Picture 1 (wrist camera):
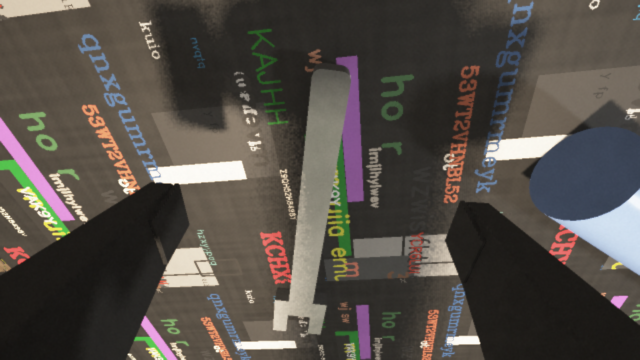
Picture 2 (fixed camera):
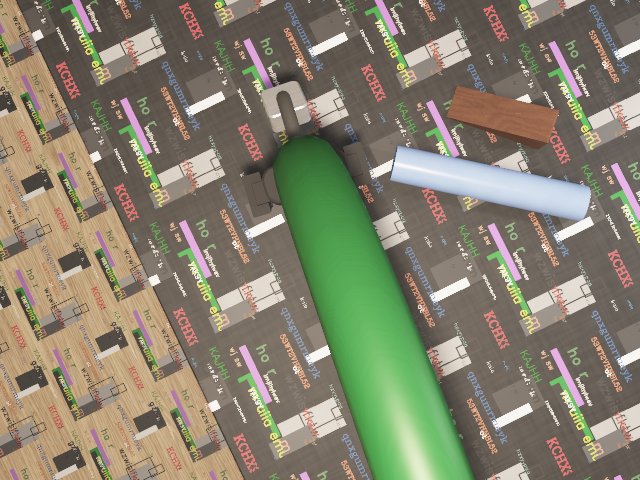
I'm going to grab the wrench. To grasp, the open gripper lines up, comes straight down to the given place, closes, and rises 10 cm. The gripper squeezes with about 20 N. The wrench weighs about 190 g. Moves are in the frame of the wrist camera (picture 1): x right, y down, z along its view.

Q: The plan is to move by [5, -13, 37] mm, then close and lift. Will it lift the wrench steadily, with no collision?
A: No
